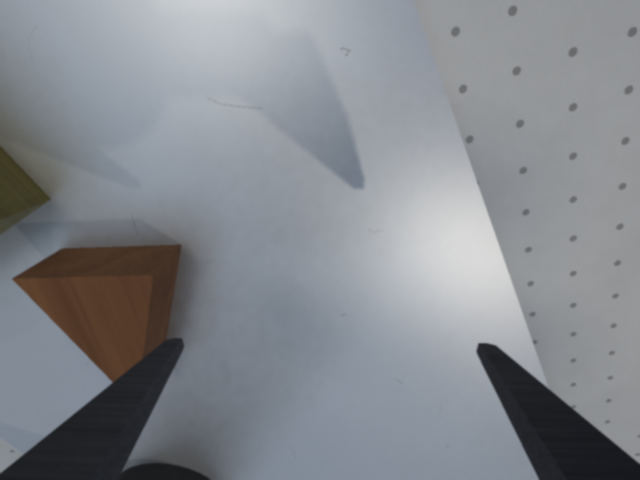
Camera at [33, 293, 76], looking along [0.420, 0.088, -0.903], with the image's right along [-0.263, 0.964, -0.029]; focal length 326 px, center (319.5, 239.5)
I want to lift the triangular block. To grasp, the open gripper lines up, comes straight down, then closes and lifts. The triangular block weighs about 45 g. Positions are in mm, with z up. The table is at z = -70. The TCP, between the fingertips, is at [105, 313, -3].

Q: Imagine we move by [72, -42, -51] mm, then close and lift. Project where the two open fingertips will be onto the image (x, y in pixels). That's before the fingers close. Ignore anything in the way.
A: [133, 356] and [304, 359]

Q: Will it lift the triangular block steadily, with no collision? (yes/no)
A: no
